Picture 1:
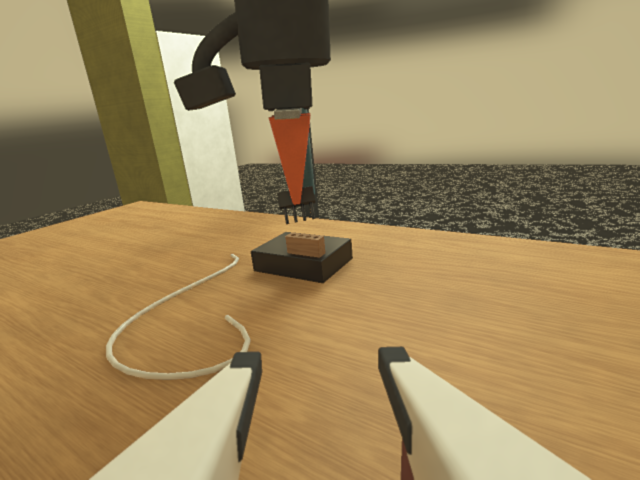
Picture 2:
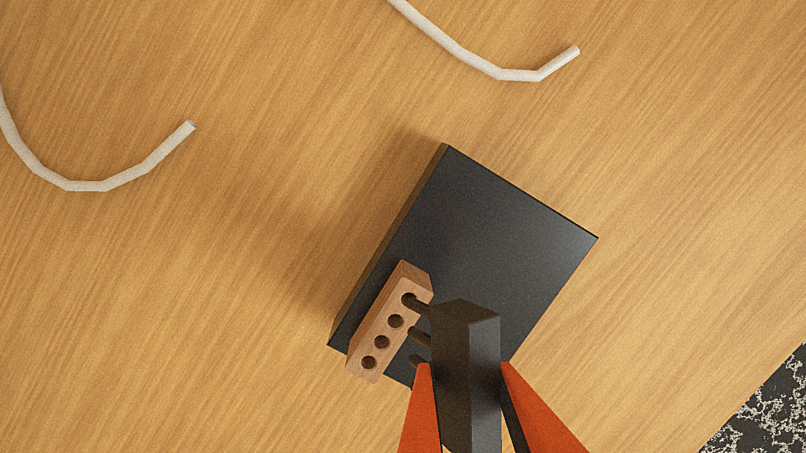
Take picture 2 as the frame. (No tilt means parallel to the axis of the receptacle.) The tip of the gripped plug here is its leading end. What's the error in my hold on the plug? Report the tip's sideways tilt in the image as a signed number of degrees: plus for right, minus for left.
-29°
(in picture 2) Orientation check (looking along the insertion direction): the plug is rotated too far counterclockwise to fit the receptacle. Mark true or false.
True
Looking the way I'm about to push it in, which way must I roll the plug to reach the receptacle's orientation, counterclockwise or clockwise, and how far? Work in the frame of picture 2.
Clockwise, 32°.
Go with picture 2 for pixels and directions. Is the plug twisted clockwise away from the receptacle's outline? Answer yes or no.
No
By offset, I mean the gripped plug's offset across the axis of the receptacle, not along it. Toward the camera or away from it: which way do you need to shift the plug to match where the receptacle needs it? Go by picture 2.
Away
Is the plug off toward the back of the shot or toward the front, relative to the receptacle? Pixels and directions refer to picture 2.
Toward the front
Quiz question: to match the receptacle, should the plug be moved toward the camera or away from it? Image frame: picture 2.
Away from it
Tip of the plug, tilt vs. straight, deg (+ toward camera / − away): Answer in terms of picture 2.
-6°
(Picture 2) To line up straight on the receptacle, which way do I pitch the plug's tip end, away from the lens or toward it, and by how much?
Toward the lens, 6°
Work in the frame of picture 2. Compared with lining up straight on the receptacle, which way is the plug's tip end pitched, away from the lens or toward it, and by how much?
Away from the lens, 6°
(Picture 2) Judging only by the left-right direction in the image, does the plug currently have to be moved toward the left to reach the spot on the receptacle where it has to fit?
Yes
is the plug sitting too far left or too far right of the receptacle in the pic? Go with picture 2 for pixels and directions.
too far right
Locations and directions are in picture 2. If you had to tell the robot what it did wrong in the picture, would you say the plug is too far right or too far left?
I'd say it's too far right.
